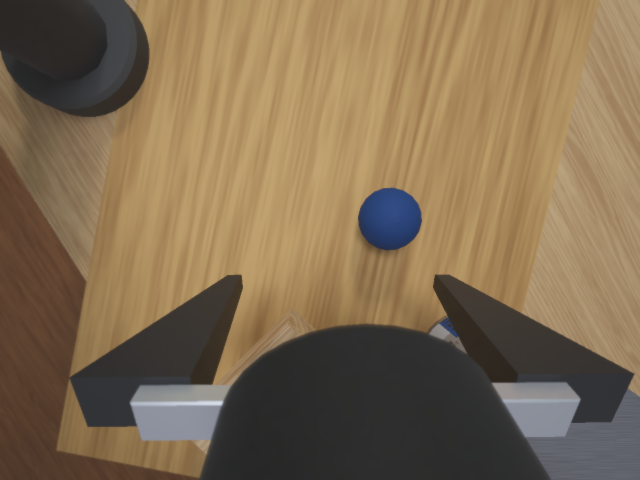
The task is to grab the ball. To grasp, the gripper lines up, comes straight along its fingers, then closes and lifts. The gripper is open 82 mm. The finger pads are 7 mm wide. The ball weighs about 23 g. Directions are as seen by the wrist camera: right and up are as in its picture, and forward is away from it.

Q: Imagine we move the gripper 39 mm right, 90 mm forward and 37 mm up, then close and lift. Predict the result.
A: It's held firmly, and lifts cleanly.
